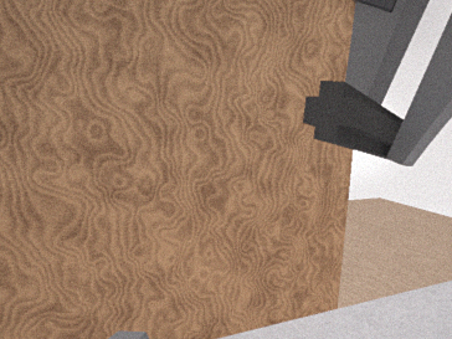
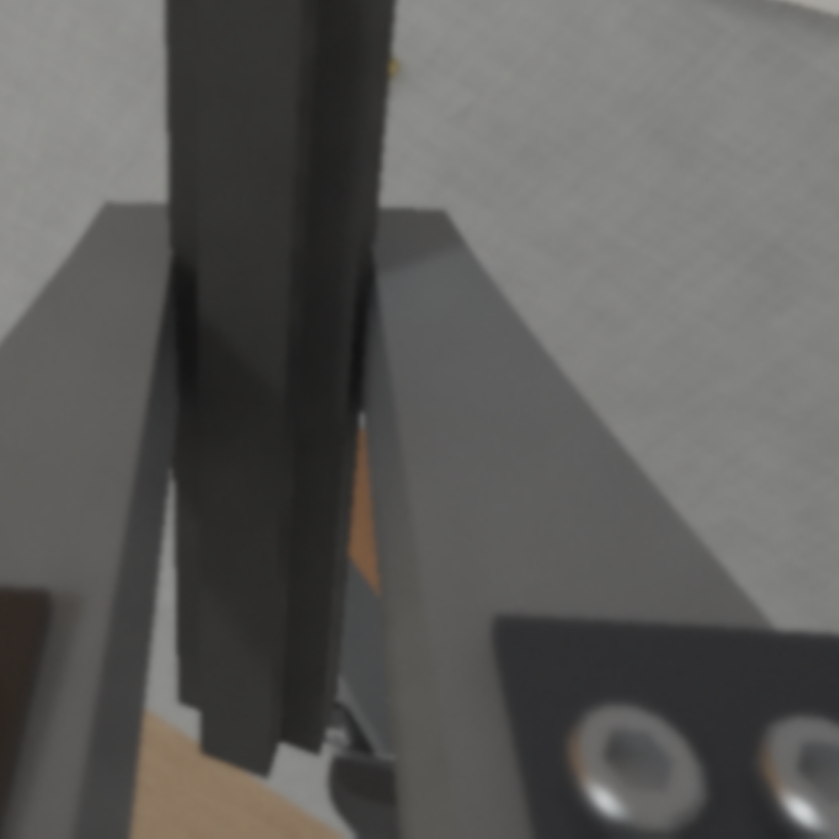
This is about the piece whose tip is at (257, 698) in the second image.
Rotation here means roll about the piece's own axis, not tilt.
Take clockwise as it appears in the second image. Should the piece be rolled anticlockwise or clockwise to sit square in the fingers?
anticlockwise
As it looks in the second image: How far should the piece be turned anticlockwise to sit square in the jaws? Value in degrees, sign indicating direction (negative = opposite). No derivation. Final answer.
16.9
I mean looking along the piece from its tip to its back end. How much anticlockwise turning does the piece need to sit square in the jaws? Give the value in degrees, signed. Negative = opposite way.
-16.9
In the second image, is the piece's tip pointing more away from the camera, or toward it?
away
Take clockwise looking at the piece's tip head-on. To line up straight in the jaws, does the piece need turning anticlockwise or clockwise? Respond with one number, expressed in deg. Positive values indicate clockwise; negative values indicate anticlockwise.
16.9
